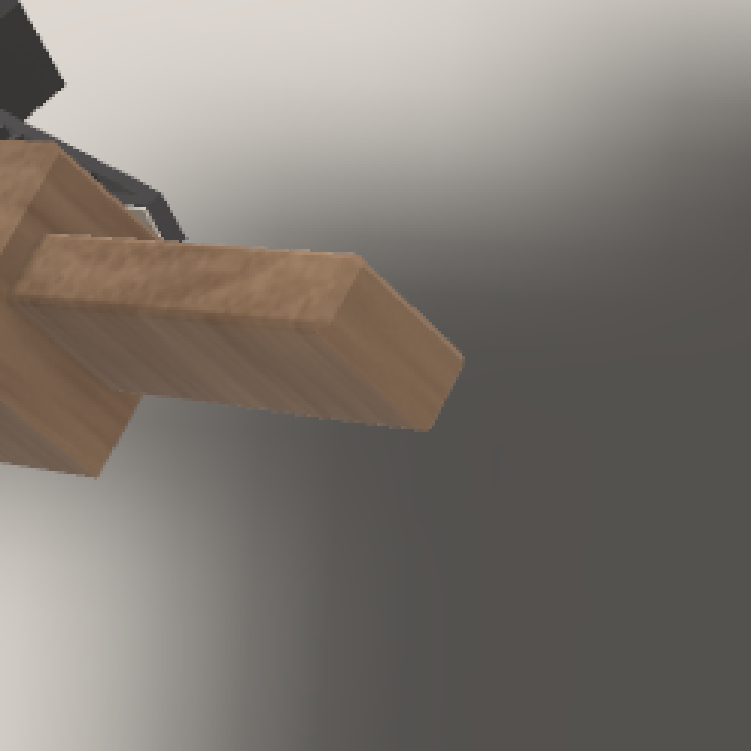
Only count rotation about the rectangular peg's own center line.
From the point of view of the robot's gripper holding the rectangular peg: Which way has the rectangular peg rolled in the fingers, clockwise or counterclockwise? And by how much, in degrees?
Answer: 19.6° clockwise
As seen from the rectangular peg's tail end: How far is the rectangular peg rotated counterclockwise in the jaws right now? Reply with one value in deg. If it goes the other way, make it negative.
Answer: -19.6
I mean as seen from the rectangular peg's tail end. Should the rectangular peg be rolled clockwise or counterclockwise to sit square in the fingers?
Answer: counterclockwise
